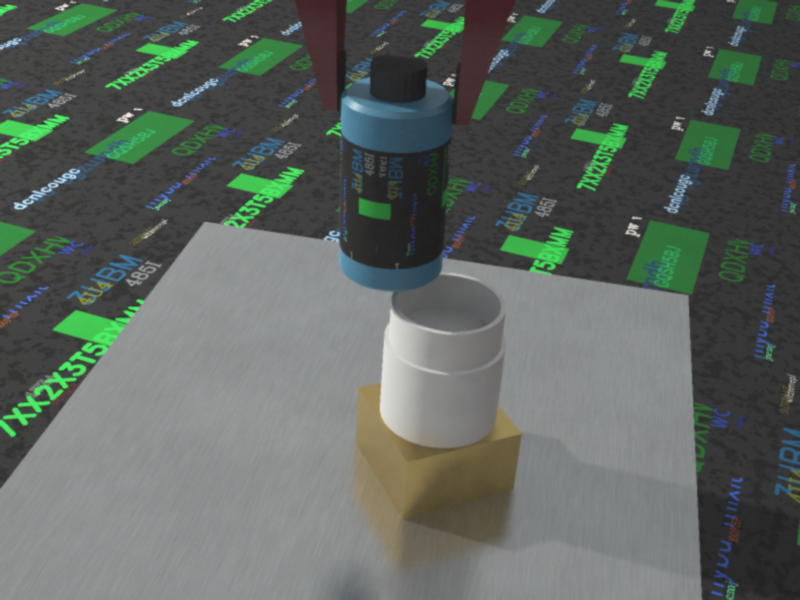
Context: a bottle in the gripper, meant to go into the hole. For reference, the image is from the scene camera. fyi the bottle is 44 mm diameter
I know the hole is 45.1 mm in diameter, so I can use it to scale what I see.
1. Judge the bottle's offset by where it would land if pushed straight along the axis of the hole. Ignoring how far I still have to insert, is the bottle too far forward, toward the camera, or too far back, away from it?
It's too far back.
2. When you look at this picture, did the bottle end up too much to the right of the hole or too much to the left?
left
